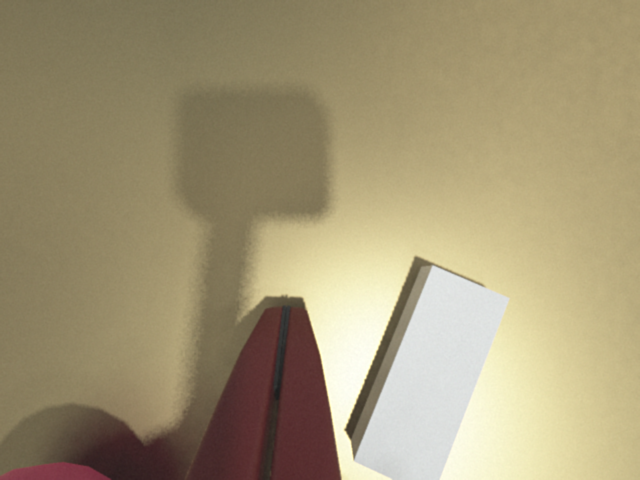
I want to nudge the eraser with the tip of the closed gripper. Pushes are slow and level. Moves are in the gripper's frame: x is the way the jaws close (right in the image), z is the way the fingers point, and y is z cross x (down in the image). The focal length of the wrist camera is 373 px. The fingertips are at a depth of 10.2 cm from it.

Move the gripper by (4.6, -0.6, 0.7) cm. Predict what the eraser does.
It slides, and turns clockwise by about 35° (seen from above).

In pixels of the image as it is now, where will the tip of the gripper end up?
(456, 283)

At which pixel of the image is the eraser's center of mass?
(426, 372)

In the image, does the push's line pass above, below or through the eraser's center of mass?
Above it
